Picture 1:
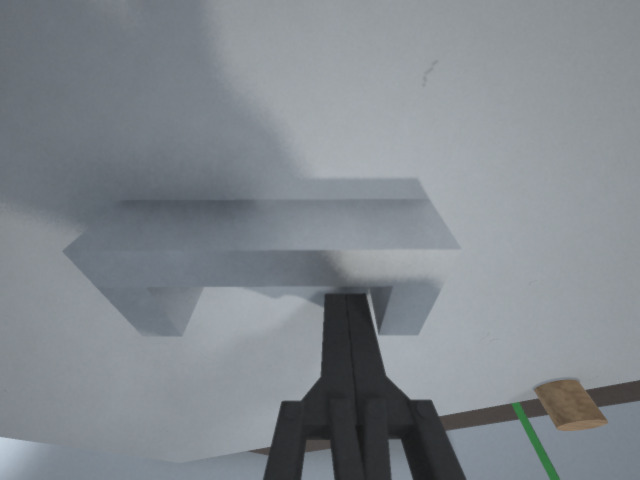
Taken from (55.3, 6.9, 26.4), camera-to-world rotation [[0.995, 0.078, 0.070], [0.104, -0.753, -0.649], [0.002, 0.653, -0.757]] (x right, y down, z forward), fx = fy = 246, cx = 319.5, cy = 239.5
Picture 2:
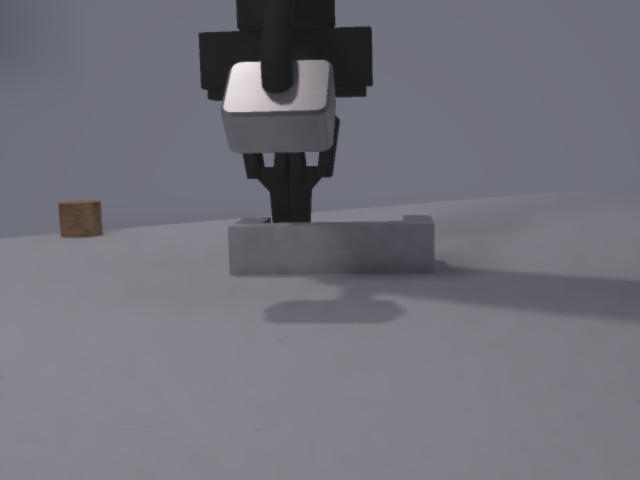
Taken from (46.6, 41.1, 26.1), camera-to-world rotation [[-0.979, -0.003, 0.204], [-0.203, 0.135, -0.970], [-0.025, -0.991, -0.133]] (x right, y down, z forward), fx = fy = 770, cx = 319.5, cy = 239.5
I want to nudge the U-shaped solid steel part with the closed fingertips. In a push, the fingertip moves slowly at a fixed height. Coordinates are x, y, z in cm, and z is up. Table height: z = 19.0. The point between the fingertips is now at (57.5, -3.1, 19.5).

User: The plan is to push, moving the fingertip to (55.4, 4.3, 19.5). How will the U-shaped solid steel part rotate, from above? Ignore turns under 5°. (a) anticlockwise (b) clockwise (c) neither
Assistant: a
